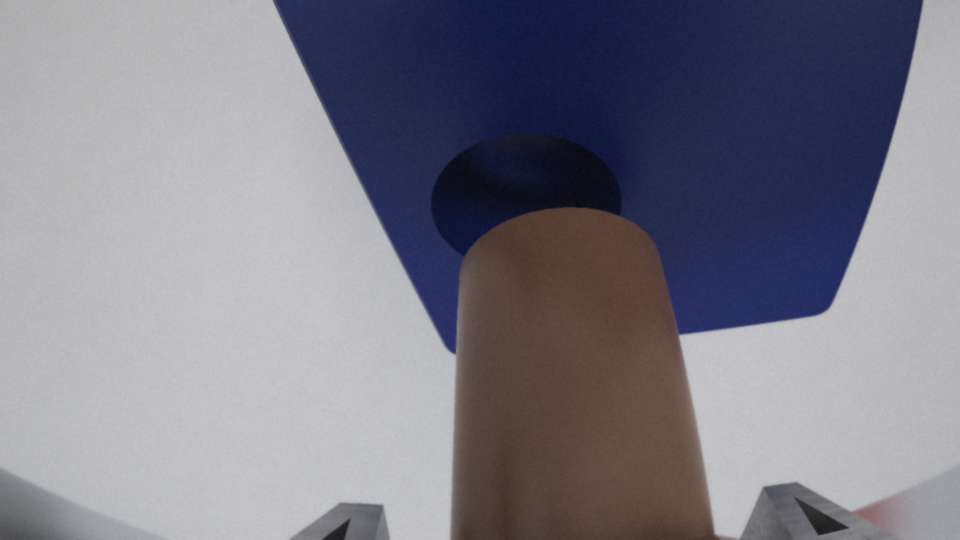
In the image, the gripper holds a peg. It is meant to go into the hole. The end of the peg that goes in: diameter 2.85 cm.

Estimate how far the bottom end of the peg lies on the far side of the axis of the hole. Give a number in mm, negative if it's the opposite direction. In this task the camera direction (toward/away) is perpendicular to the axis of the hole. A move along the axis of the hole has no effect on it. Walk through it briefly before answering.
Tip at (559, 269), hole at (526, 211)
Gap along the axis ≈ 9.9 mm
Pushed straight in, it lands at (556, 220)
Its miss has a component of 10.6 px further from the camera
Scale that way ≈ 4.7 px/mm
Offset = 10.6 / 4.7 = 2.3 mm
So: +2.3

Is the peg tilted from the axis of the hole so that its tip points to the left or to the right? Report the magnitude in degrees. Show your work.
Tip at (559, 269)
30 mm back along its center line: (577, 476)
If it were straight, that would be at (568, 474)
The difference has a component of 10.0 px to the right
At about 8.87 px/mm, that's 10.0 / 8.87 = 1.1 mm
Its tail end leans asin(1.1 / 30) = 2° that way, so its tip points to the left
So: left, 2 degrees

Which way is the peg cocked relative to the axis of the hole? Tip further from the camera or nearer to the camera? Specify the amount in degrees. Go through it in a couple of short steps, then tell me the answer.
If it were straight, the peg would be seen about 50° from end-on
It's seen about 51° from end-on
Its tail end leans 51 - 50 = 1° further from the camera, so its tip points nearer to the camera
So: nearer, 1 degree

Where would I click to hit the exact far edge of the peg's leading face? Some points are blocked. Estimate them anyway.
(559, 317)

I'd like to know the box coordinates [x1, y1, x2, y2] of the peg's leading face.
[473, 208, 643, 317]

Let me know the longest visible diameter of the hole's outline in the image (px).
191 px

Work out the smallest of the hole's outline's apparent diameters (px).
140 px

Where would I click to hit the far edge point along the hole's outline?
(530, 273)

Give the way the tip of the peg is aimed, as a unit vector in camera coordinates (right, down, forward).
[0.01, -0.77, 0.63]

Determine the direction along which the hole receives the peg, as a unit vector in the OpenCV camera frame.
[0.05, -0.76, 0.65]

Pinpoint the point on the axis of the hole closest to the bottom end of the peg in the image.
(527, 260)
